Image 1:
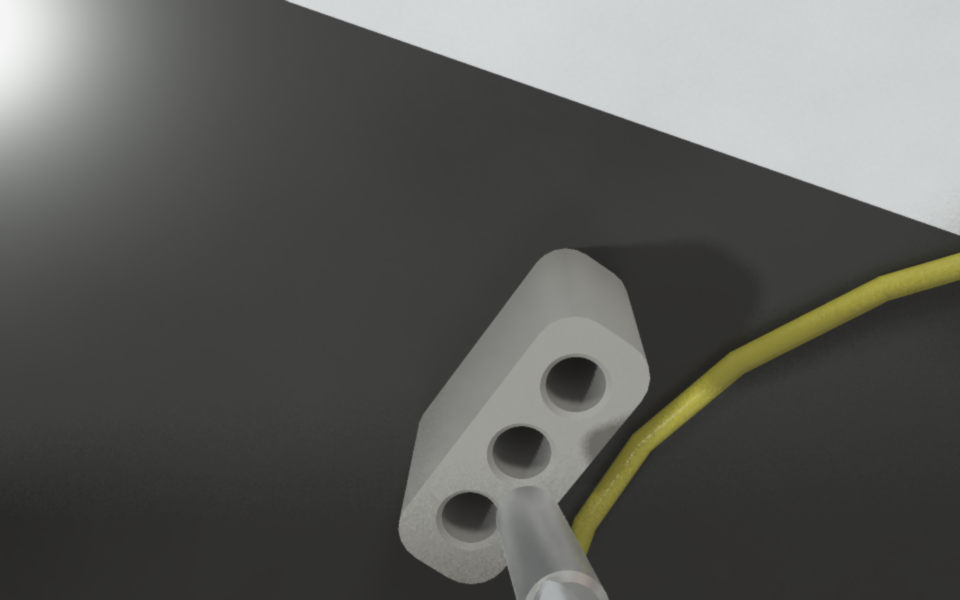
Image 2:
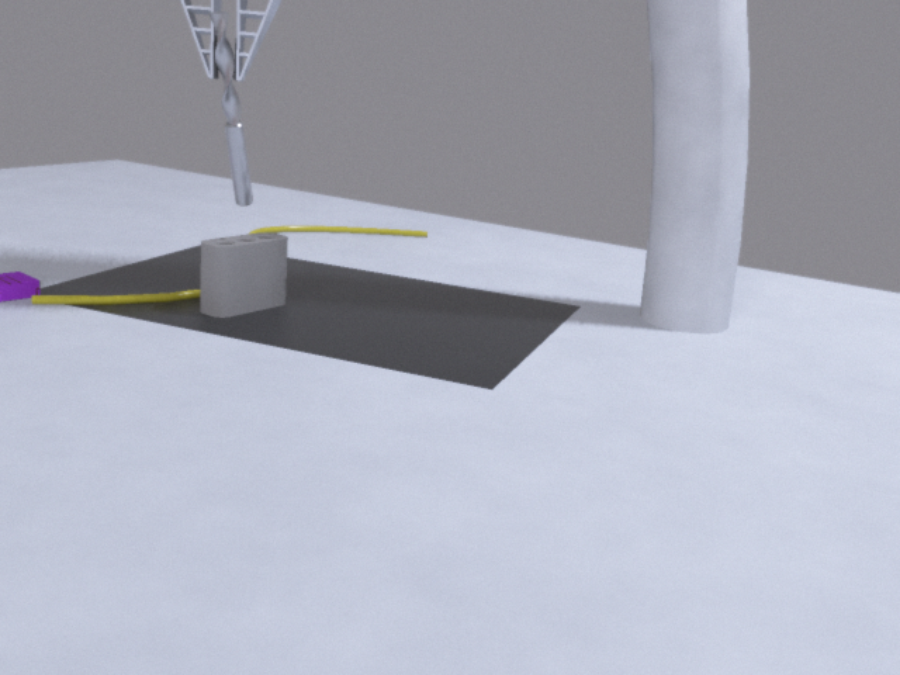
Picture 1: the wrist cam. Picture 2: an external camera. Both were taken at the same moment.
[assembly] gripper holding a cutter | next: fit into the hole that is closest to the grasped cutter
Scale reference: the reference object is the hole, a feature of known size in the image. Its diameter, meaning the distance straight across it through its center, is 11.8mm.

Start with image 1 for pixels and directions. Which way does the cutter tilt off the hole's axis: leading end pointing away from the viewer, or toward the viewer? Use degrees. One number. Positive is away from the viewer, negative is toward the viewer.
+16.5
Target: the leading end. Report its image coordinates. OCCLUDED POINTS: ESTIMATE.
(527, 516)
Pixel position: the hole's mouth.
(521, 455)
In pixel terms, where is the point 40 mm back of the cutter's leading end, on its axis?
(554, 582)
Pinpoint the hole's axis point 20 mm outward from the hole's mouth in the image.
(522, 505)
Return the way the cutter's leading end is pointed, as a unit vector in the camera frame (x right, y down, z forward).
[-0.05, -0.04, 1.00]
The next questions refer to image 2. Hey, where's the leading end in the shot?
(244, 203)
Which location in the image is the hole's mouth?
(245, 239)
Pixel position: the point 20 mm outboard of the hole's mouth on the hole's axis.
(246, 209)
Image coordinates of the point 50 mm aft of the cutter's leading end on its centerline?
(234, 130)
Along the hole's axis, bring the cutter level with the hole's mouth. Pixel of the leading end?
(243, 239)
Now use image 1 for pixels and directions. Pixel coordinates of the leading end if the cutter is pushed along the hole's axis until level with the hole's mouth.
(526, 455)
